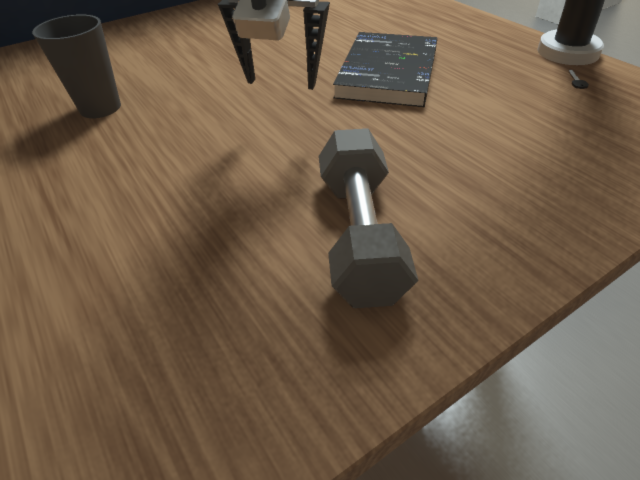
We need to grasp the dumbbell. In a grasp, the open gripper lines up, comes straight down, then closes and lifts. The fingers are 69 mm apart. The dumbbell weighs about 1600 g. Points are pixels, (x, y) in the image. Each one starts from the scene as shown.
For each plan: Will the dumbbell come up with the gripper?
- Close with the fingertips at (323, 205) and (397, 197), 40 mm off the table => No.
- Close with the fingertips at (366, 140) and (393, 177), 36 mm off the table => No.
